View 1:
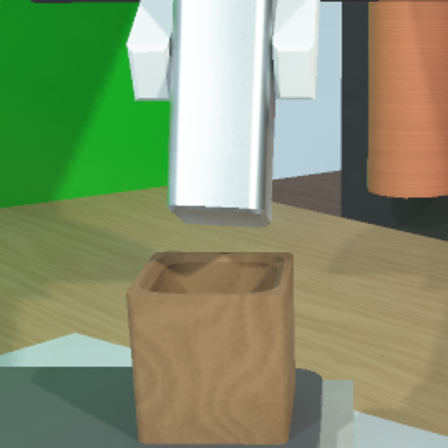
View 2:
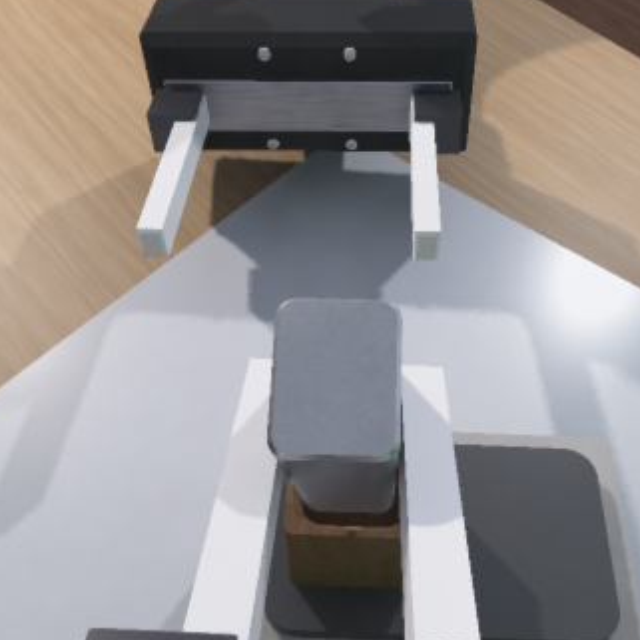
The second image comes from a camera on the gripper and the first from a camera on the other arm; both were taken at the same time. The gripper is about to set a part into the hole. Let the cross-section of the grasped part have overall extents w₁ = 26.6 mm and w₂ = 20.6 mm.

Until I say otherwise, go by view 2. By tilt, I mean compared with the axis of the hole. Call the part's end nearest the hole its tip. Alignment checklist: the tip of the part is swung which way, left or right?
right
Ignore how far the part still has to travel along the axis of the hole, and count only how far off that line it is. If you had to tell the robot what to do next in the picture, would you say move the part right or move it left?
I'd say move it right.
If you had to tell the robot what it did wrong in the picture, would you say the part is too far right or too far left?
I'd say it's too far left.
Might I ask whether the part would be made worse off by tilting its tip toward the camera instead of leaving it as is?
No
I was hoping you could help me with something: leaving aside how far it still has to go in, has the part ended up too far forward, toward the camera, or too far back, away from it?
forward
